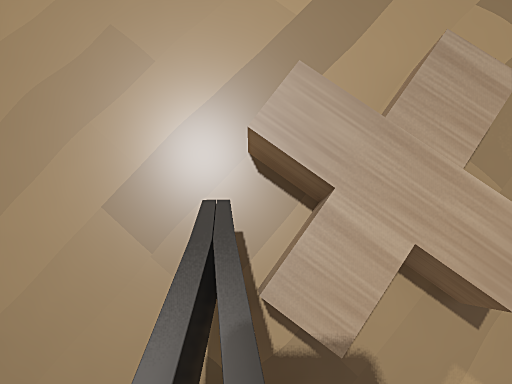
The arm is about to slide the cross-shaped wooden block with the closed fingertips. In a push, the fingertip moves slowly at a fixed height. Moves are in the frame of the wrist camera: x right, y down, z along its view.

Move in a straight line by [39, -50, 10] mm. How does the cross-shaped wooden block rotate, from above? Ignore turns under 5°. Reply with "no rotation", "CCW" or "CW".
CW

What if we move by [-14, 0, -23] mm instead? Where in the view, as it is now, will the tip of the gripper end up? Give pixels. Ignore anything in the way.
[156, 237]
